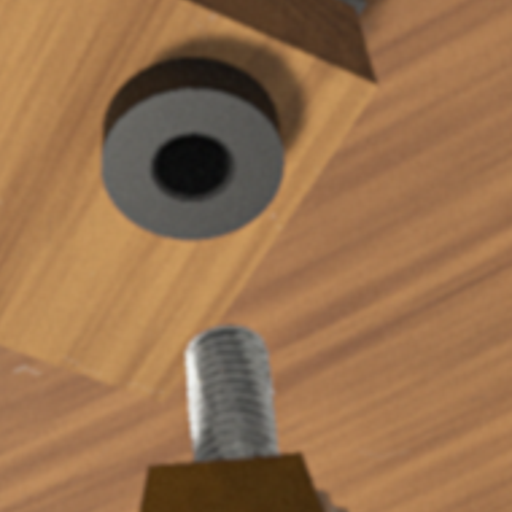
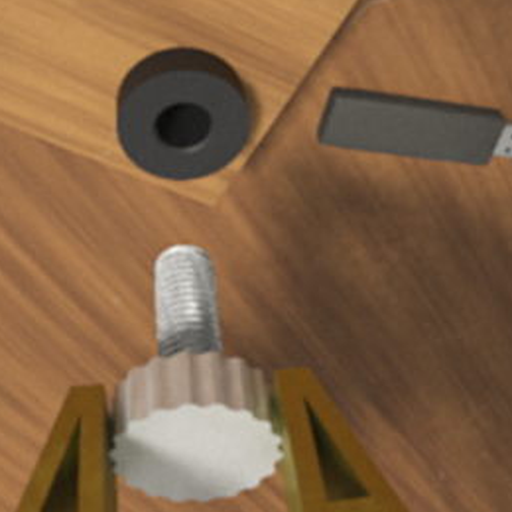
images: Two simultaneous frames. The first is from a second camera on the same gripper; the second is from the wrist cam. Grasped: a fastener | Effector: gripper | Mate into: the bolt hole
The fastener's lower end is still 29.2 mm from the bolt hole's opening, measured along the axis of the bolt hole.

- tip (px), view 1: (227, 350)
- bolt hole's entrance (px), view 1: (192, 168)
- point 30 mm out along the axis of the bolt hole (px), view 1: (202, 345)
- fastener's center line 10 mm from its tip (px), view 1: (233, 425)
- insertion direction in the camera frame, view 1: [-0.10, -0.47, 0.88]
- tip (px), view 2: (184, 265)
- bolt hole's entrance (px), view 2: (183, 127)
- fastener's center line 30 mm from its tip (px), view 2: (195, 443)
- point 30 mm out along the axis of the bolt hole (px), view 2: (197, 255)
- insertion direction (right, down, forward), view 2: [-0.11, -0.46, 0.88]
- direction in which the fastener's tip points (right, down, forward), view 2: [-0.08, -0.46, 0.88]
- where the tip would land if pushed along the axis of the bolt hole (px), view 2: (173, 140)
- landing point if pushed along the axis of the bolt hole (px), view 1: (213, 179)

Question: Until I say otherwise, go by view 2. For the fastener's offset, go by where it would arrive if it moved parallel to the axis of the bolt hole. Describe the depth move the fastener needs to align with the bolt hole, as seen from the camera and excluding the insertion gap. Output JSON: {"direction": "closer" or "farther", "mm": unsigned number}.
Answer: {"direction": "closer", "mm": 2.3}

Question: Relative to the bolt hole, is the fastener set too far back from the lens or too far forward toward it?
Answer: Too far back from the lens, 2.3 mm.

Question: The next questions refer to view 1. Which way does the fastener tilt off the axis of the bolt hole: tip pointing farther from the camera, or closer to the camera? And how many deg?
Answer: closer, 1.3 degrees

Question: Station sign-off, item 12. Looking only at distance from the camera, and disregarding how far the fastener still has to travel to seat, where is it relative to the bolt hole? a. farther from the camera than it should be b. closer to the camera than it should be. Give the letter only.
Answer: a

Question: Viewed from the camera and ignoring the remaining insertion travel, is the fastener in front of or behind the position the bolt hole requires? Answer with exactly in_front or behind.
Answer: behind
